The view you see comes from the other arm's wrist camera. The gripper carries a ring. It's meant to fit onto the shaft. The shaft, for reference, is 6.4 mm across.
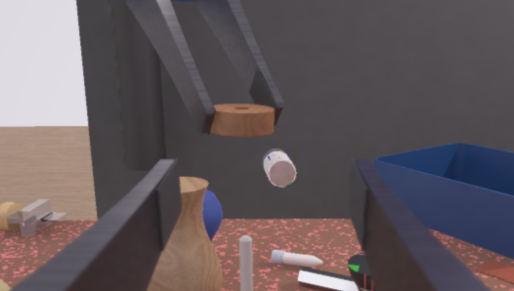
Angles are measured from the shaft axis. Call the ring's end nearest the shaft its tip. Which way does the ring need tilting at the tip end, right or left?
Right
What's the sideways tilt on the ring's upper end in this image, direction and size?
Right, 2°
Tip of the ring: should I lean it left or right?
Right.
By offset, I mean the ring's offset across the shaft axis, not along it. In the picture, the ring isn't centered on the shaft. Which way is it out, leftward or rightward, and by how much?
Leftward, 1.0 mm
